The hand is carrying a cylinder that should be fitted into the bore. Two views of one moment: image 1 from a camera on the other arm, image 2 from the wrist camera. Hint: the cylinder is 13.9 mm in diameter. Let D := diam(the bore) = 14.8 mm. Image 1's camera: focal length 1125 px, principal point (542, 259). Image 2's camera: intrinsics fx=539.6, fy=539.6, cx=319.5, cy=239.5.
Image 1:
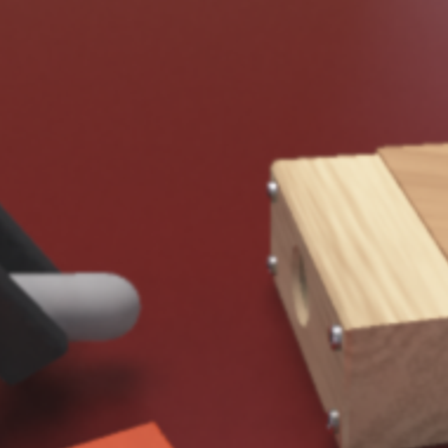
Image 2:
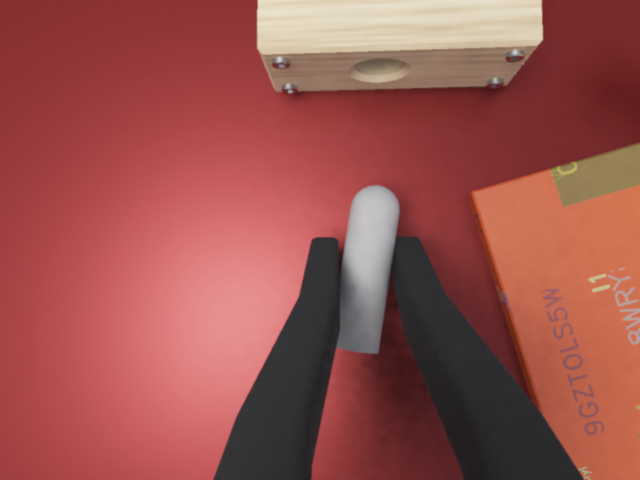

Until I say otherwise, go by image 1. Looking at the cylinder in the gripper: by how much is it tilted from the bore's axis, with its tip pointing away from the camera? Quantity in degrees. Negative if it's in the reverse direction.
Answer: -8

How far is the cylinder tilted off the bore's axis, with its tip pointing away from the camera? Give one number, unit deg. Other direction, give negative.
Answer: -8

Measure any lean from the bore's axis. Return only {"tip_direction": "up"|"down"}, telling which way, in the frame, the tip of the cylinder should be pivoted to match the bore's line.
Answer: {"tip_direction": "up"}

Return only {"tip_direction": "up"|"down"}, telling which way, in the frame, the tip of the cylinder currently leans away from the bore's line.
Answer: {"tip_direction": "down"}

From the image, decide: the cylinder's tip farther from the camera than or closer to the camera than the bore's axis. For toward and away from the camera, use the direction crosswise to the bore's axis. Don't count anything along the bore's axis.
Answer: Farther

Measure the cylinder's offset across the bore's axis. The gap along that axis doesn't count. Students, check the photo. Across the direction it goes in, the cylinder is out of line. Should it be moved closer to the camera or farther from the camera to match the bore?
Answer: Closer

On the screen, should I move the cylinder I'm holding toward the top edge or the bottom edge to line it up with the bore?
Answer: top

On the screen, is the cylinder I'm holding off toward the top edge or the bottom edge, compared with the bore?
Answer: bottom
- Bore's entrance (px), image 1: (299, 285)
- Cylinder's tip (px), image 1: (139, 306)
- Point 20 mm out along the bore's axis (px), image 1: (205, 295)
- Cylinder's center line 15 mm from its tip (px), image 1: (62, 308)
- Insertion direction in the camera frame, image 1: [0.92, -0.10, 0.39]
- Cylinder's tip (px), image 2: (378, 186)
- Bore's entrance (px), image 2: (379, 71)
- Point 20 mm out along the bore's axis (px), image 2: (380, 139)
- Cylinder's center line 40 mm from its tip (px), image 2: (357, 325)
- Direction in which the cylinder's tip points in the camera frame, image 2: [0.16, -0.98, 0.07]
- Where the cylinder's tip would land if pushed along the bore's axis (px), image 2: (377, 72)
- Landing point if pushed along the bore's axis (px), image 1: (298, 289)

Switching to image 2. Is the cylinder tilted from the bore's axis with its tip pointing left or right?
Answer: Right

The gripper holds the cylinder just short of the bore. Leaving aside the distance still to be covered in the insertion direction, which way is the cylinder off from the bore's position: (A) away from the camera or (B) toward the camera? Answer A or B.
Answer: A

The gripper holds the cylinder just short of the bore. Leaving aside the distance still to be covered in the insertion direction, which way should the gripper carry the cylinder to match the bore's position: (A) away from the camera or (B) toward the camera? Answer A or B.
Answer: B
